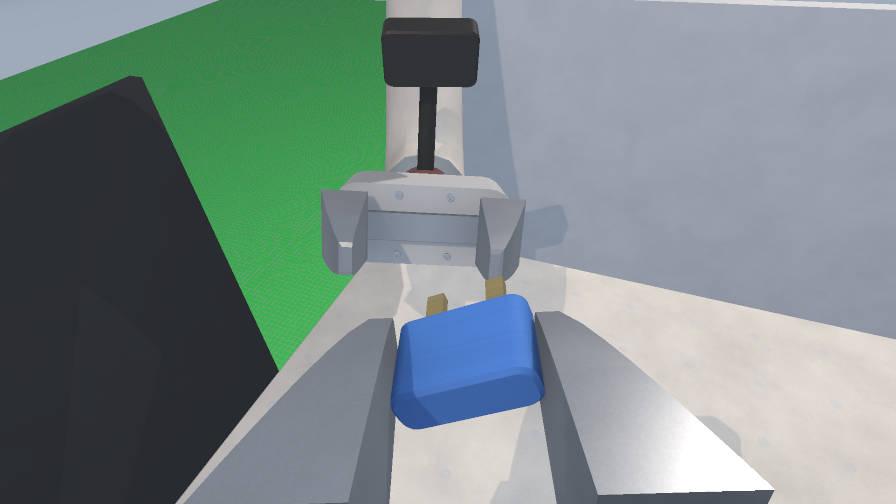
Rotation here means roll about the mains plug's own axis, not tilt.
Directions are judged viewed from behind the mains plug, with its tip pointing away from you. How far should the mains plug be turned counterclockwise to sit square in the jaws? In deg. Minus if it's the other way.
-19

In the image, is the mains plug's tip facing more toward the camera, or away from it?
Away

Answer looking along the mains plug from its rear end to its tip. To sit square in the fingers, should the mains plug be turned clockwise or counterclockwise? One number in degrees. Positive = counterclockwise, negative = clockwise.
-19

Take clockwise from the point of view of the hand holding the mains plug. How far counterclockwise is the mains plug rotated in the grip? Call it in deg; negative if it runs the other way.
19
